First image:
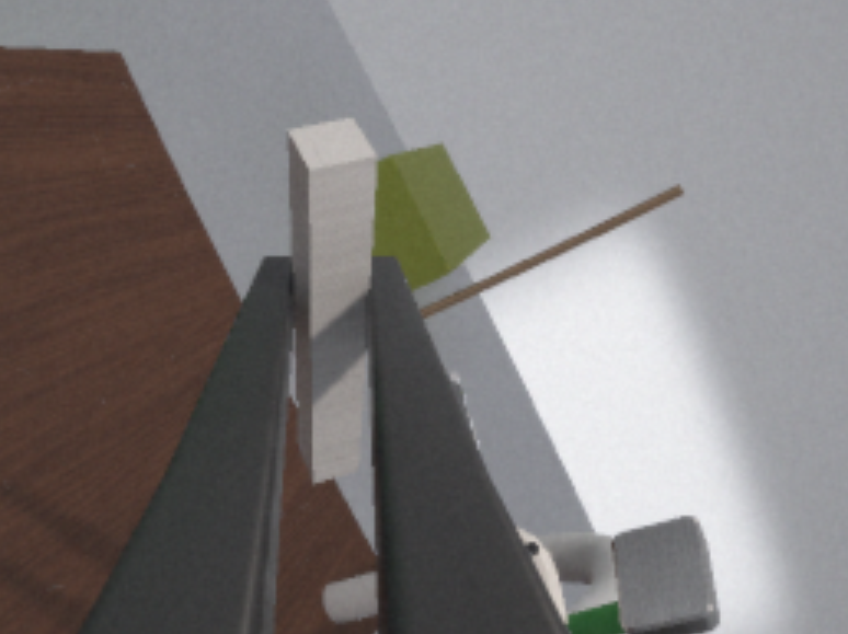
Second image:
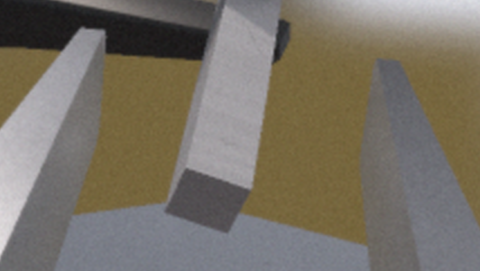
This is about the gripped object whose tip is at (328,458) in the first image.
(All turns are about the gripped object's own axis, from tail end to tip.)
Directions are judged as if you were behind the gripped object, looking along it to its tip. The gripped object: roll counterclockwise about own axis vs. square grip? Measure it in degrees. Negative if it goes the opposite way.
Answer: 20
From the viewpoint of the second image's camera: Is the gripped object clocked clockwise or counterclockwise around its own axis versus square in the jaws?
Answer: Clockwise
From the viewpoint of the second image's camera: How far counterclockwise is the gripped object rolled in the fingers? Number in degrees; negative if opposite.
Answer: -20
